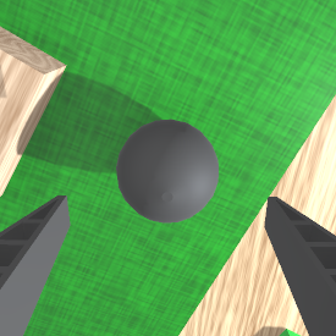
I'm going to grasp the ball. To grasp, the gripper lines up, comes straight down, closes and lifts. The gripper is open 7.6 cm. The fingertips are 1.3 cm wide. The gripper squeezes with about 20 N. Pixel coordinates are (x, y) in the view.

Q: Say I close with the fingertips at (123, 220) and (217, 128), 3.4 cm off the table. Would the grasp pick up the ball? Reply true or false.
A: true
